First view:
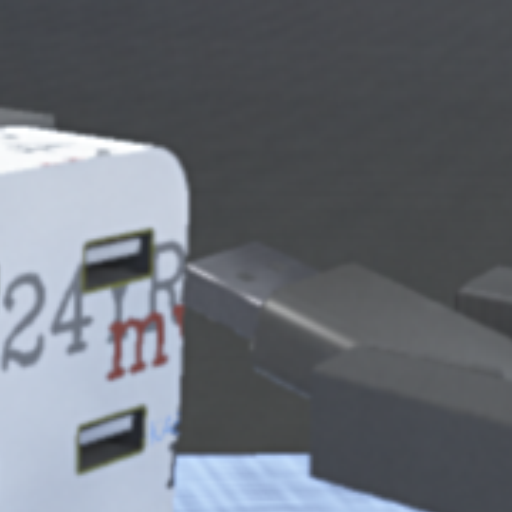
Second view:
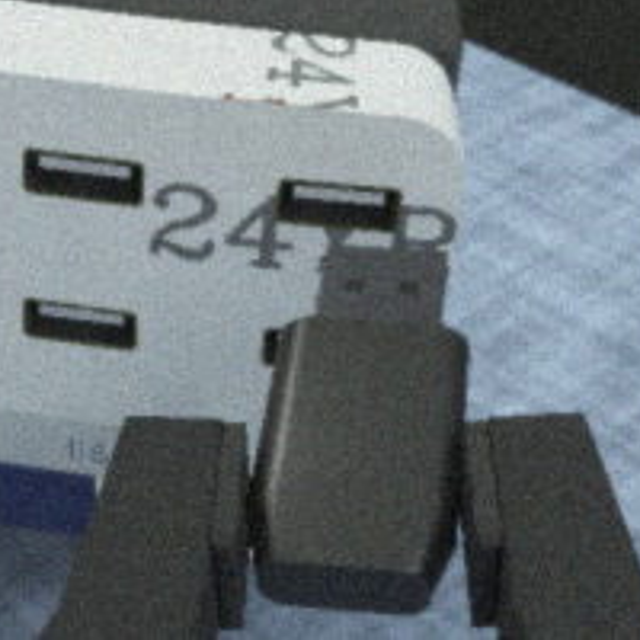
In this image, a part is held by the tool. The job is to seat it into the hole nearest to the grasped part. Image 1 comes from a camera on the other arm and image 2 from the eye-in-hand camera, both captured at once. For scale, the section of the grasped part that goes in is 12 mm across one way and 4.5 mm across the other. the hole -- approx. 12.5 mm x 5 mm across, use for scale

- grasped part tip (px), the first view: (217, 270)
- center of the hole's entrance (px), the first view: (118, 260)
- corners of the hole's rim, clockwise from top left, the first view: (84, 244), (152, 230), (150, 275), (83, 291)
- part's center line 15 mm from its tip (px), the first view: (326, 326)
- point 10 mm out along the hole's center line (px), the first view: (197, 274)
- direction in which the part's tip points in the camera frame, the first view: [-0.77, -0.42, 0.48]
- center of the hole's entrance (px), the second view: (338, 206)
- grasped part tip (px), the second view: (387, 261)
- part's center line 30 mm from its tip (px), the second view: (354, 505)
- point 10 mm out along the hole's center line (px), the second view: (338, 257)
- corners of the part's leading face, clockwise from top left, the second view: (327, 241), (447, 248), (446, 279), (328, 272)
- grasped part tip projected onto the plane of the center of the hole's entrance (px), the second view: (384, 213)
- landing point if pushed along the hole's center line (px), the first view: (145, 257)
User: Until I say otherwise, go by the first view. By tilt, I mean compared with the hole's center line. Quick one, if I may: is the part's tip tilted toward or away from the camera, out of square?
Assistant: Away
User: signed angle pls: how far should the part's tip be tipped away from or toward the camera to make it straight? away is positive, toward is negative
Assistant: -2°
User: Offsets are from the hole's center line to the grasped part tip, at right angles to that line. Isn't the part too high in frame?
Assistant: Yes
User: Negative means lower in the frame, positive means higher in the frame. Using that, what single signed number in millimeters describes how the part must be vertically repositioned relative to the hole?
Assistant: -0.8 mm
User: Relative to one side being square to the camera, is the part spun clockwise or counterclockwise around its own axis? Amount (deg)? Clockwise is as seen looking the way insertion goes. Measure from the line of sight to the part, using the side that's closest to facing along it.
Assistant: counterclockwise, 29 deg
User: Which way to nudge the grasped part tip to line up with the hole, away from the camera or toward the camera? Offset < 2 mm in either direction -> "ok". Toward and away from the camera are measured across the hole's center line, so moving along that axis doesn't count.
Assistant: toward
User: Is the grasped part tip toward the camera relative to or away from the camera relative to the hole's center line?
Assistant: away
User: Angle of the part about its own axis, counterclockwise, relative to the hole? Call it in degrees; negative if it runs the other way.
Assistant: 7
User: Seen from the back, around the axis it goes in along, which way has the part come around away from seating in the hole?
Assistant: Counterclockwise
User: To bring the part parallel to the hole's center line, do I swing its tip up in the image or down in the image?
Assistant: down
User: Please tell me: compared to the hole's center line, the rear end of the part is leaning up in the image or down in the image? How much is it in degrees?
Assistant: down, 14 deg
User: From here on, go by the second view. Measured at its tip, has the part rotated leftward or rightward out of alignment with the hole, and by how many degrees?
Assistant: Rightward, 7°
